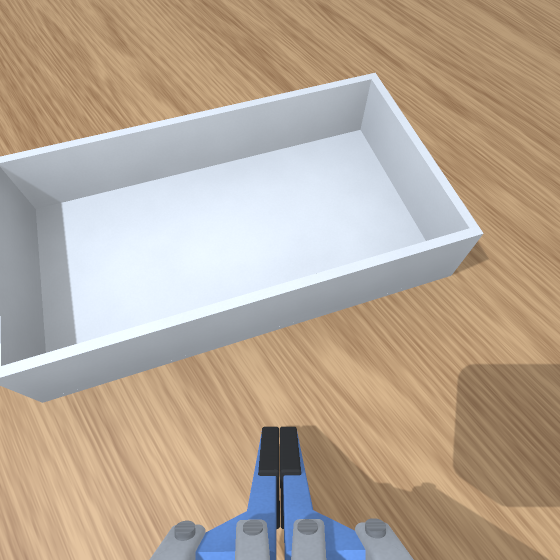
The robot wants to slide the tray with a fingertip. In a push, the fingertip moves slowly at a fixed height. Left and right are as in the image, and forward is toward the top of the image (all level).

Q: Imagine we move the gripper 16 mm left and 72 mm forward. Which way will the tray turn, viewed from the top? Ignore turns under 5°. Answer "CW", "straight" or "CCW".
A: straight

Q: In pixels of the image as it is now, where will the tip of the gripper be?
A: (244, 273)

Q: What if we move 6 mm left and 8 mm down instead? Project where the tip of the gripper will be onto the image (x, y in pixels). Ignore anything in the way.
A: (264, 452)

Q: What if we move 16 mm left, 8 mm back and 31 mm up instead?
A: (223, 469)

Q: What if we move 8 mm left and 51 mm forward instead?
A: (260, 318)
